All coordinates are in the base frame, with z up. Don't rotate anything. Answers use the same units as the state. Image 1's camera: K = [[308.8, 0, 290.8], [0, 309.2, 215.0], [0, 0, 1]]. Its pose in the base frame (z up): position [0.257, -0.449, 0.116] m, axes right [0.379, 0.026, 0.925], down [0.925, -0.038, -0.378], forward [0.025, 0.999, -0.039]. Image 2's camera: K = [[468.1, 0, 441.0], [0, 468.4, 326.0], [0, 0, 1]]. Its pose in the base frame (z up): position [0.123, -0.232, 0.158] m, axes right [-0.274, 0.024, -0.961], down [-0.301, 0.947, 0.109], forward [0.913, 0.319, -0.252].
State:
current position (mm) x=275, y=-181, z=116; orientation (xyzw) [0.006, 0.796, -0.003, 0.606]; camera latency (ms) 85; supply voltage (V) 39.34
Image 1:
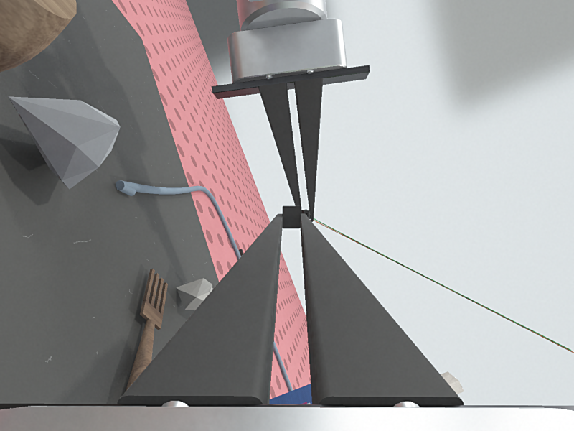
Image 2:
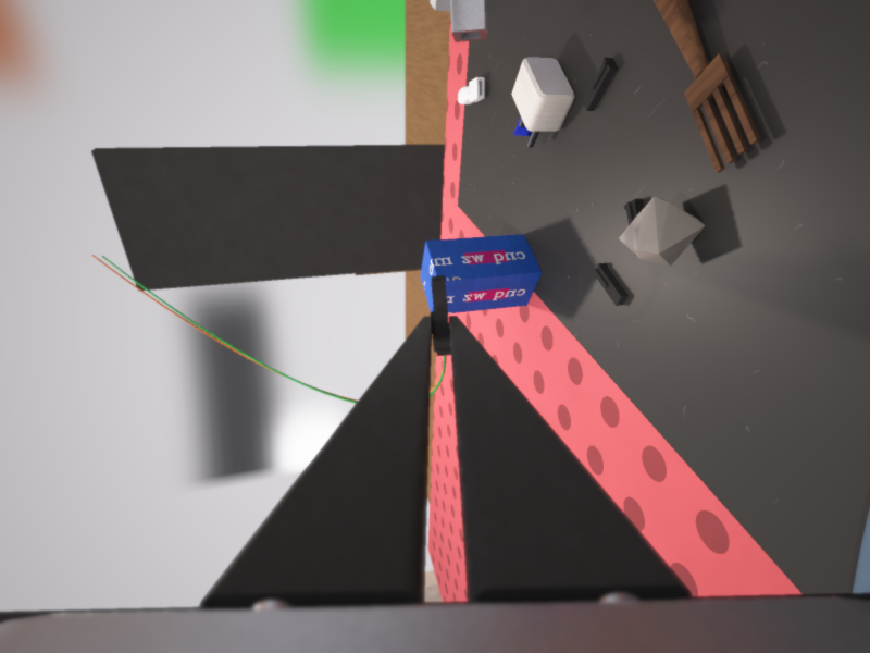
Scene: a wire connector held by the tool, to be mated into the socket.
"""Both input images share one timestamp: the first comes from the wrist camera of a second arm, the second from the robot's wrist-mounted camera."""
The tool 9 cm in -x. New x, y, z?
x=185, y=-181, z=116

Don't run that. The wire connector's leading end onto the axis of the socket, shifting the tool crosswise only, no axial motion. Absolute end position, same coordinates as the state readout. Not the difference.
x=269, y=-181, z=105
